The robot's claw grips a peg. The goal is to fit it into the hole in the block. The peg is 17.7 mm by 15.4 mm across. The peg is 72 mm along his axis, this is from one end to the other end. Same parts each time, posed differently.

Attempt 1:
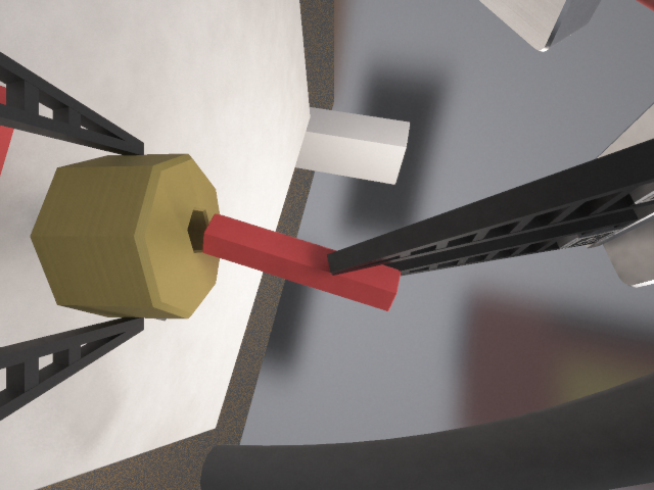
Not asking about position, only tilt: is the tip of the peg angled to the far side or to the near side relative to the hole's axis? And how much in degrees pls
near side, 3 deg
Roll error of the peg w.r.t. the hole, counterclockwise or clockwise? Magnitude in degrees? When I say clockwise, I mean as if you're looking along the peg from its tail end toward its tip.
clockwise, 1 deg
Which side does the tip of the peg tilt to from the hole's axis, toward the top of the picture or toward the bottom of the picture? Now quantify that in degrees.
up, 17 deg
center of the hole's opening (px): x=200, y=230
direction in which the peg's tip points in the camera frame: [-0.95, -0.30, 0.03]
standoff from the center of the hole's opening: 5.9 mm

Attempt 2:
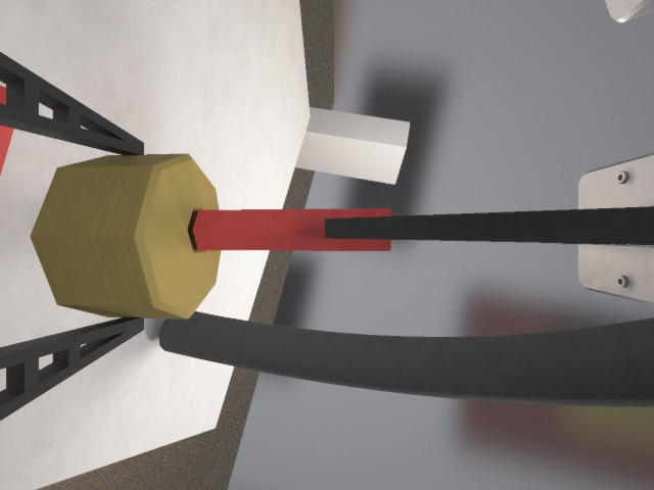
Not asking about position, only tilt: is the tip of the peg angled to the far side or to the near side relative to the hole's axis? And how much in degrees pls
0 deg
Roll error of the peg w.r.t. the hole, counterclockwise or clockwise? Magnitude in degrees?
0 deg
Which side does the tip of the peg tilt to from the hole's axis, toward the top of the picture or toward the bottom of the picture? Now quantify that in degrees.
0 deg
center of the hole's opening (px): x=200, y=230
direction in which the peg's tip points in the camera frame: [-1.00, 0.00, 0.09]
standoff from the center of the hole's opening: 1.2 mm

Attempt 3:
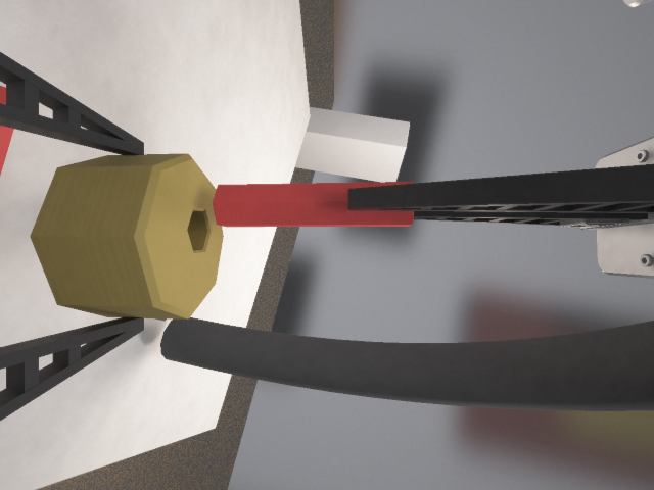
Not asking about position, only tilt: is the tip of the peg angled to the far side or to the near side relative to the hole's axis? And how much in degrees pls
0 deg
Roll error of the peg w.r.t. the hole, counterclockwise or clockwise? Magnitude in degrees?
clockwise, 3 deg
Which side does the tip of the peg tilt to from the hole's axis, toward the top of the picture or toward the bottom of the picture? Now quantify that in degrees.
0 deg
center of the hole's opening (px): x=200, y=230
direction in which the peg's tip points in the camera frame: [-1.00, 0.00, 0.09]
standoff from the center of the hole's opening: 8.8 mm

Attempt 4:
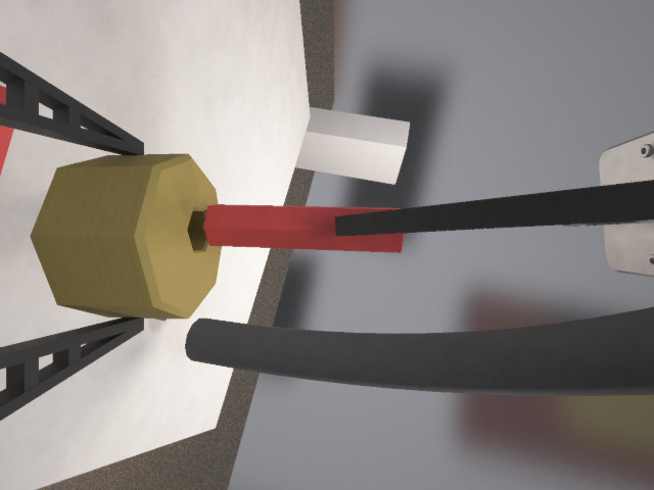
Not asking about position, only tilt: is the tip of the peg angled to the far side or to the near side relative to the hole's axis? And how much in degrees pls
far side, 2 deg
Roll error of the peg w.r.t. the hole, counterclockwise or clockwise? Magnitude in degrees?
counterclockwise, 8 deg
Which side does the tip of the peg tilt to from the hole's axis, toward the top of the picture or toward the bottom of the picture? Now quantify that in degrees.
up, 2 deg
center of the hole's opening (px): x=200, y=230
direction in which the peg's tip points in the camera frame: [-0.99, -0.03, 0.12]
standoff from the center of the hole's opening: 5.4 mm

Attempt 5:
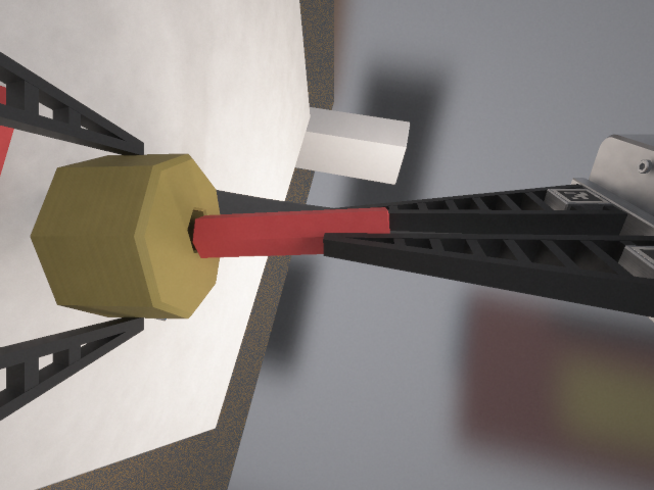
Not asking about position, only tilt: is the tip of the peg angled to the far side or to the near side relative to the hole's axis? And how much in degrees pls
0 deg
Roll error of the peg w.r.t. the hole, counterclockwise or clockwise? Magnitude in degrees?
counterclockwise, 13 deg
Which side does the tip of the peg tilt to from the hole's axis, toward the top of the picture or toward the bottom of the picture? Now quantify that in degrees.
down, 2 deg
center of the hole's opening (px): x=200, y=230
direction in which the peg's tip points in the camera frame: [-1.00, 0.04, 0.09]
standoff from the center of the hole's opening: 0.5 mm

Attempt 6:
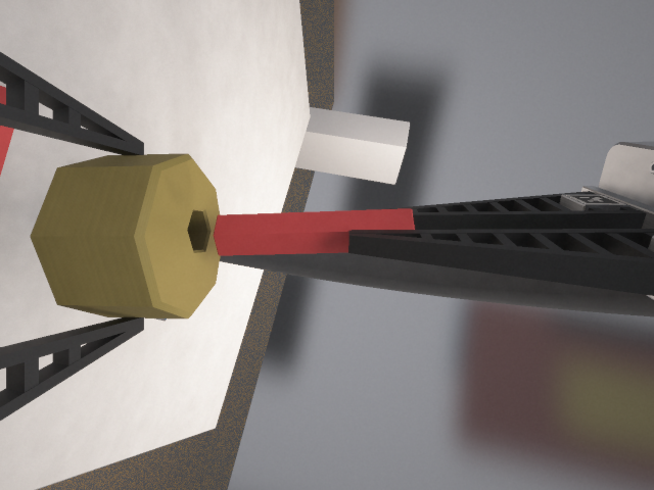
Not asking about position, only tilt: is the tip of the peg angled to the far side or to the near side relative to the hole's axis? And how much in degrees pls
near side, 1 deg
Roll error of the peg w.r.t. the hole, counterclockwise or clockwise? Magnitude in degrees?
0 deg
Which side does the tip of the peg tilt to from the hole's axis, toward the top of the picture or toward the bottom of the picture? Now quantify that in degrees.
down, 2 deg
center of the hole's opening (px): x=200, y=230
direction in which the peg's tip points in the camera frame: [-1.00, 0.03, 0.07]
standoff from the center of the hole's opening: 8.9 mm

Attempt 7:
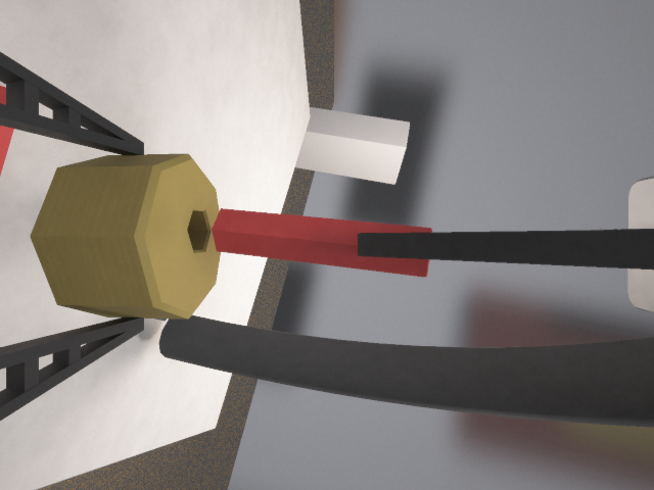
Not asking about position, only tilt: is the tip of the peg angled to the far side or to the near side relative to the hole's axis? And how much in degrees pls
far side, 8 deg
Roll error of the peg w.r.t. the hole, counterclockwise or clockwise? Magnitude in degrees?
0 deg
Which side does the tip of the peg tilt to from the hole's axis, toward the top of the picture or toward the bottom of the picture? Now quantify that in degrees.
up, 6 deg
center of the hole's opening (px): x=200, y=230
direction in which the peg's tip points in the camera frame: [-0.97, -0.10, 0.22]
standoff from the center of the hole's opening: 12.9 mm

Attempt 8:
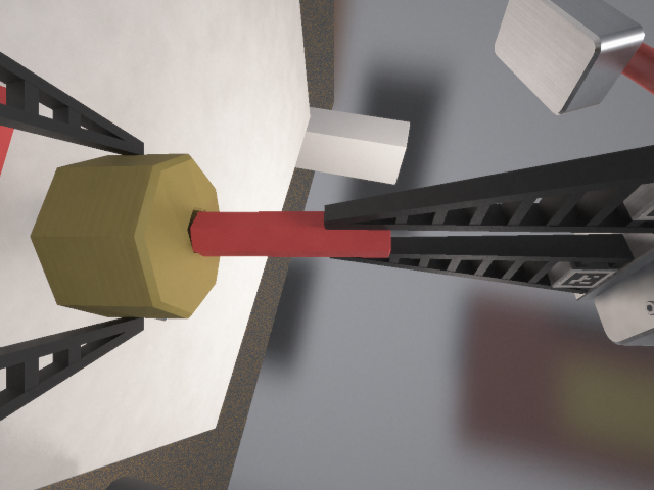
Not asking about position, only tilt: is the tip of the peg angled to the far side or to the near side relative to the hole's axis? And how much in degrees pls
0 deg
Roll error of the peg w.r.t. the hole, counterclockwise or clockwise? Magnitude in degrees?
clockwise, 17 deg
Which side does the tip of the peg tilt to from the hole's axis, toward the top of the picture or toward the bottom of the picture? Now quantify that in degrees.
0 deg
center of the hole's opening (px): x=200, y=230
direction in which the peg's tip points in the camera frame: [-1.00, 0.00, 0.09]
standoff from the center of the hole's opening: 0.7 mm
